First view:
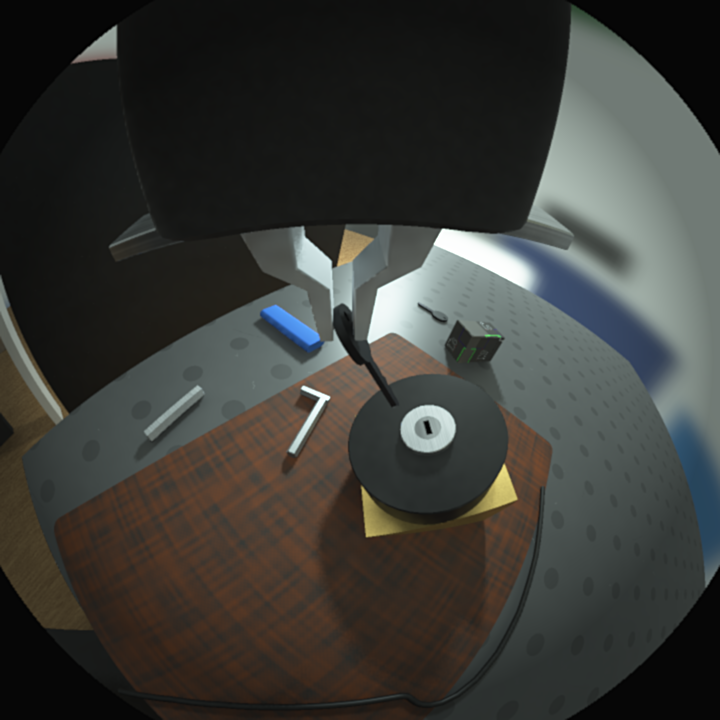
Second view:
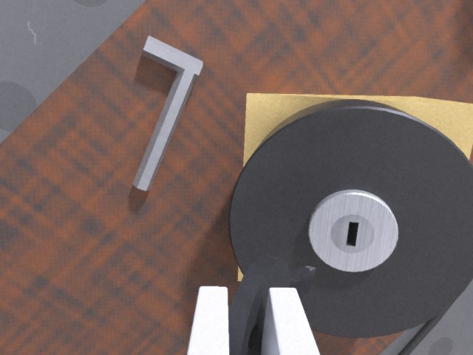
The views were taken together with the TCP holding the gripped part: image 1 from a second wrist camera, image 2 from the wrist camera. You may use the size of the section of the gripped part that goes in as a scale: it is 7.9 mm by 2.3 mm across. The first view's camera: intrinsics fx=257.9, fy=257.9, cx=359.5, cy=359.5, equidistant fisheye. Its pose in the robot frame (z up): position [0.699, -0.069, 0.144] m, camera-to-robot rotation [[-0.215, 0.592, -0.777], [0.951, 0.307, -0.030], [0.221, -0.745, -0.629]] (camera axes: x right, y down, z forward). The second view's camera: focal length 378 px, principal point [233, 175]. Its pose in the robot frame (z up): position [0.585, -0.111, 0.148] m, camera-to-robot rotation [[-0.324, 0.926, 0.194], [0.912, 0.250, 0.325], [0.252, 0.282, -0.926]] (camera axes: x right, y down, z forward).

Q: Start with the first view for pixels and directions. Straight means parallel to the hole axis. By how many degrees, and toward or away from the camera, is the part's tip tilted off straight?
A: 12.0 degrees, toward the camera.

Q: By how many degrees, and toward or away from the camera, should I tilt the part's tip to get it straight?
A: 12.0 degrees, away from the camera.

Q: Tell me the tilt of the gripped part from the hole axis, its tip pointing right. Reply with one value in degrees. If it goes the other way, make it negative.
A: 16.4

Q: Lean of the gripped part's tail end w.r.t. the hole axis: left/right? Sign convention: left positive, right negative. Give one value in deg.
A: 16.4

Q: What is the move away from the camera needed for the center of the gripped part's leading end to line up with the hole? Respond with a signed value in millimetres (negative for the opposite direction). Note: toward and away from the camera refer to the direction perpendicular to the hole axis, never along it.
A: 2.4
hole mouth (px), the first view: [427, 427]
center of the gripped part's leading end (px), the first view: [396, 405]
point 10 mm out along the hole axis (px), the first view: [427, 416]
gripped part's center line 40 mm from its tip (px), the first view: [348, 328]
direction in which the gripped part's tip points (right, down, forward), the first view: [0.49, 0.77, 0.42]
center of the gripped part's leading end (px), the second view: [310, 270]
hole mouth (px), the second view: [352, 234]
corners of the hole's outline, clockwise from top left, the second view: [349, 221], [358, 222], [355, 246], [346, 245]
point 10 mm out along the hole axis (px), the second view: [355, 247]
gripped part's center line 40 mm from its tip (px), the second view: [254, 323]
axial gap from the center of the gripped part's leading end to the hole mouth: 25.8 mm
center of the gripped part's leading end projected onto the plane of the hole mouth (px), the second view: [311, 232]
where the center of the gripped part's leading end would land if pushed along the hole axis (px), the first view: [402, 435]
